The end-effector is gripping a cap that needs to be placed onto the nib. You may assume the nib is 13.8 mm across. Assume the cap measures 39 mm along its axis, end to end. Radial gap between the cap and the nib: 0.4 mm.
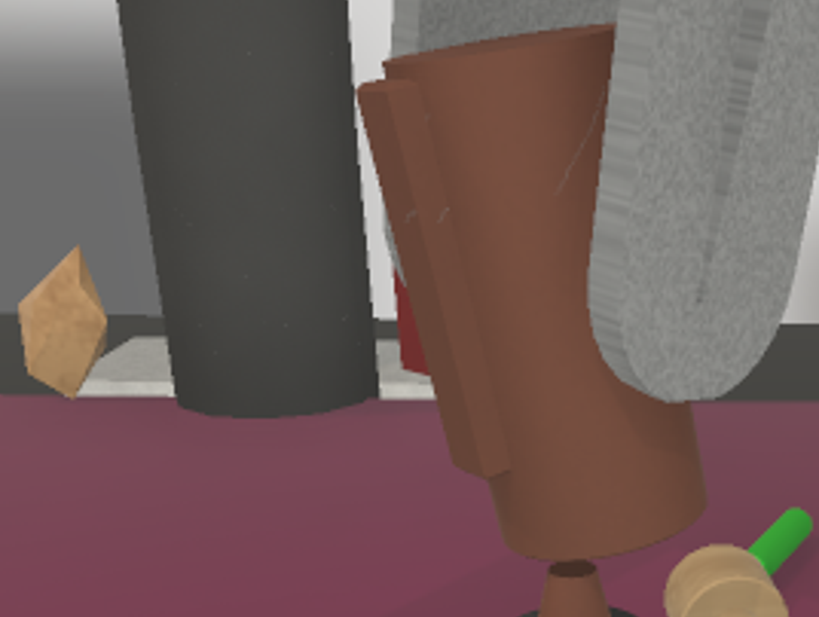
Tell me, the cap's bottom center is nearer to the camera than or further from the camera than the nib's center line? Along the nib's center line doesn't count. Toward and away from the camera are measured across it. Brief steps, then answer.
Bottom at [606, 518], nib at [572, 568]
Gap along the axis ≈ 2.5 mm
Pushed straight on, it lands at [607, 545]
Its miss has a component of 22.5 px further from the camera
Scale that way ≈ 4.2 px/mm
Offset = 22.5 / 4.2 = 5.4 mm
So: Further

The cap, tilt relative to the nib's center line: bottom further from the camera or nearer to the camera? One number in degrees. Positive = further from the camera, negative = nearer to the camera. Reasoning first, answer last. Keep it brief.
If it were straight, the cap would be seen about 70° from end-on
It's seen about 69° from end-on
Its rear end leans 70 - 69 = 1° nearer to the camera, so its bottom points further from the camera
So: 1

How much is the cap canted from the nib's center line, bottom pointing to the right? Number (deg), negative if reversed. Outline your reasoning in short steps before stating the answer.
Bottom at [606, 518]
30 mm back along its center line: [530, 169]
If it were straight, that would be at [594, 163]
The difference has a component of 63.9 px to the left
At about 12.8 px/mm, that's 63.9 / 12.8 = 5.0 mm
Its rear end leans asin(5.0 / 30) = 10° that way, so its bottom points to the right
So: 10

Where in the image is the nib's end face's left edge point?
[547, 569]

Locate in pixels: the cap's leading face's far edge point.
[603, 483]

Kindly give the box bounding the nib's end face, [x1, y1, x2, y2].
[547, 559, 596, 578]
